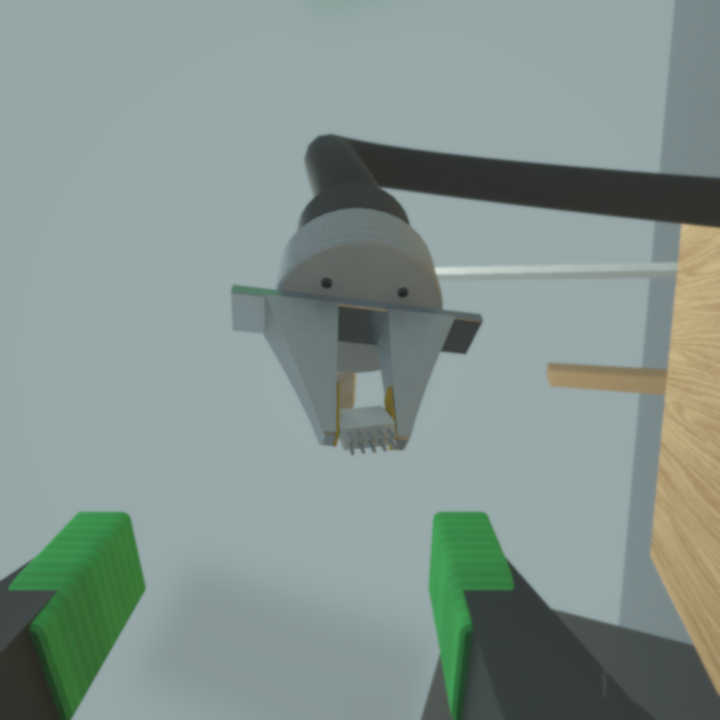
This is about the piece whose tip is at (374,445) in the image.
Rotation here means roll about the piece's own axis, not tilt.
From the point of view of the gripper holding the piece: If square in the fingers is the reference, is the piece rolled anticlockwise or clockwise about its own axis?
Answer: clockwise
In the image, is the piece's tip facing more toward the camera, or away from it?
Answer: toward
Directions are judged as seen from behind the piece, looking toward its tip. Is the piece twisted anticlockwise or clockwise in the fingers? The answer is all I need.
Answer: clockwise
